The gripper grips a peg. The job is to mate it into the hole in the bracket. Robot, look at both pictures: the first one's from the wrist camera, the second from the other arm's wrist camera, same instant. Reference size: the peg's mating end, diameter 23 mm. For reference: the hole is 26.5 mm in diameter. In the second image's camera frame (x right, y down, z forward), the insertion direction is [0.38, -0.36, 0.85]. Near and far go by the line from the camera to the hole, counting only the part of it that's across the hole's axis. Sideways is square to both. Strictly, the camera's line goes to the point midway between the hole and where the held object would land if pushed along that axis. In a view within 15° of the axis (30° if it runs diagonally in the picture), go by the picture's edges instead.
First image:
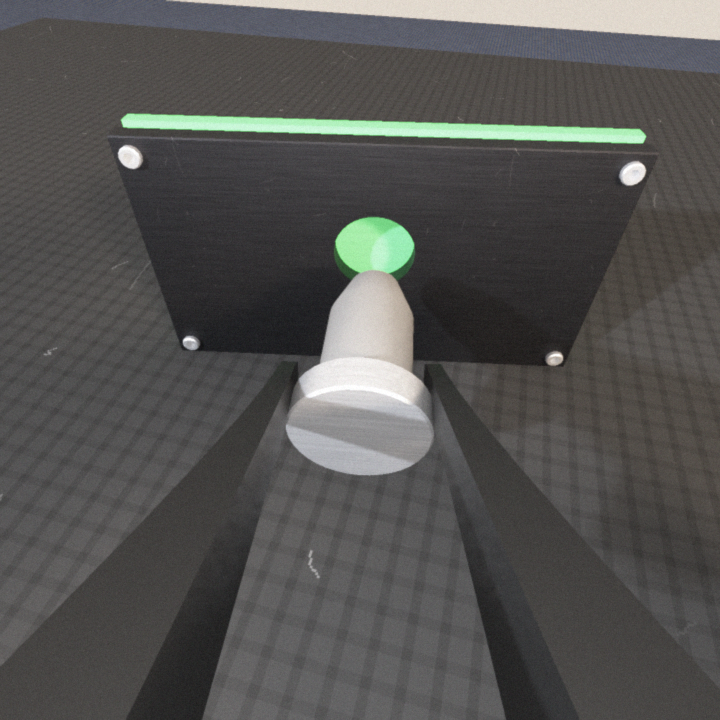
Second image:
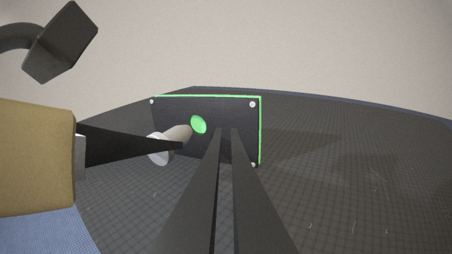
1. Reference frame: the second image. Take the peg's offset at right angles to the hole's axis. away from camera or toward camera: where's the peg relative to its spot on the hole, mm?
toward camera, 2 mm

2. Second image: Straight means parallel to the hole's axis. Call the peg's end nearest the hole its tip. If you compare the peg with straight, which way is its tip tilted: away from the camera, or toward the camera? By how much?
Toward the camera, 1.7 degrees

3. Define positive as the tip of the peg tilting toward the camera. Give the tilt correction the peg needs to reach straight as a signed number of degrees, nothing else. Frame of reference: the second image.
-1.7

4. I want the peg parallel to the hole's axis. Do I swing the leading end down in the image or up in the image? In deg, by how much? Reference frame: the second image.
Up, 1.3°

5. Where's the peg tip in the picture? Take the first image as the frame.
x=374, y=290

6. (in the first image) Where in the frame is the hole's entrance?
x=374, y=253

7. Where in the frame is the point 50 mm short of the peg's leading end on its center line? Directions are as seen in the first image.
x=359, y=428

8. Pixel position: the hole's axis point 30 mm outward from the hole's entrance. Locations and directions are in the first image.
x=371, y=313

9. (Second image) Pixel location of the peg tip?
x=187, y=130

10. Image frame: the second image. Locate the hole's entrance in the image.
x=196, y=125

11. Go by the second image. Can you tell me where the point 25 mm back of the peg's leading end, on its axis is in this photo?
x=173, y=139

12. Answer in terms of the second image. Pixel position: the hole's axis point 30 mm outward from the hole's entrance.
x=183, y=135

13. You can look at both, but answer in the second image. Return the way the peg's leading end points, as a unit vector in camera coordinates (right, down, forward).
[0.41, -0.35, 0.84]

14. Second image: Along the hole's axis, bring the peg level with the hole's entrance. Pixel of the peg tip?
x=197, y=123

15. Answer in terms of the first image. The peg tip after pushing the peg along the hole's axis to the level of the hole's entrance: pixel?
x=376, y=248

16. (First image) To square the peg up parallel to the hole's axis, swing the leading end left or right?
Left

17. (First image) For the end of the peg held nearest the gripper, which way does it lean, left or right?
left

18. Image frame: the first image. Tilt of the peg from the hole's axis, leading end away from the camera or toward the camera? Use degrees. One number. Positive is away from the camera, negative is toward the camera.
0.1
